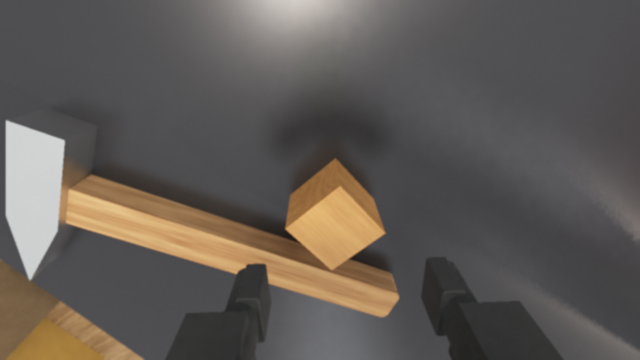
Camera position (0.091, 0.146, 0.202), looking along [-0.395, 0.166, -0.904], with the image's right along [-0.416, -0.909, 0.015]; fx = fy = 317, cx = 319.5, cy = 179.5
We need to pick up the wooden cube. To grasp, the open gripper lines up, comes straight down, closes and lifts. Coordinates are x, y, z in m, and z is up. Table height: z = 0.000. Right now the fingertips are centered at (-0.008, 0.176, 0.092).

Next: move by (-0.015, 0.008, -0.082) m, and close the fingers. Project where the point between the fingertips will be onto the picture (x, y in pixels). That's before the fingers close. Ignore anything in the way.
(333, 217)

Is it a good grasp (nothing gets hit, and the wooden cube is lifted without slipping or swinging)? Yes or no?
Yes
